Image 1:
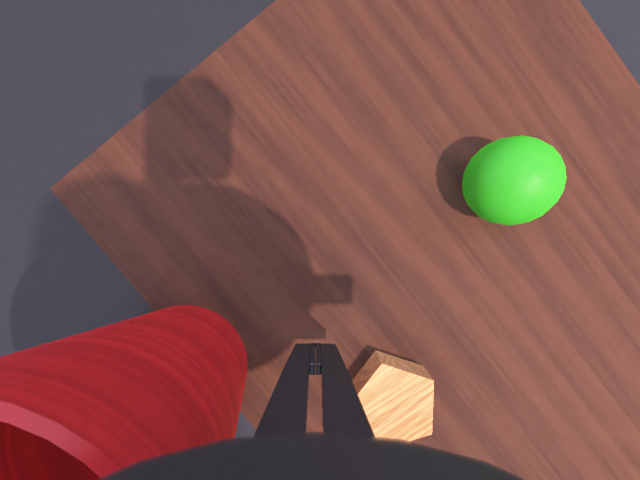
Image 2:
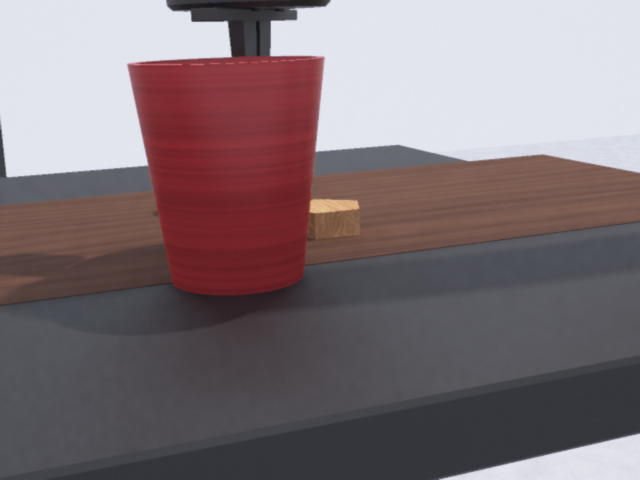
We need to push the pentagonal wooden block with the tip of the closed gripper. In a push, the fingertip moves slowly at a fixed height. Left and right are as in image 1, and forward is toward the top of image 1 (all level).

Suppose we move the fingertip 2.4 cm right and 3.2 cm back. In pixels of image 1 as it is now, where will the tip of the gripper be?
[366, 412]

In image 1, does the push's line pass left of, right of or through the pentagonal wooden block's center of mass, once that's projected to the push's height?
Left of it

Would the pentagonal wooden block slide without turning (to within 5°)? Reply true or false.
false
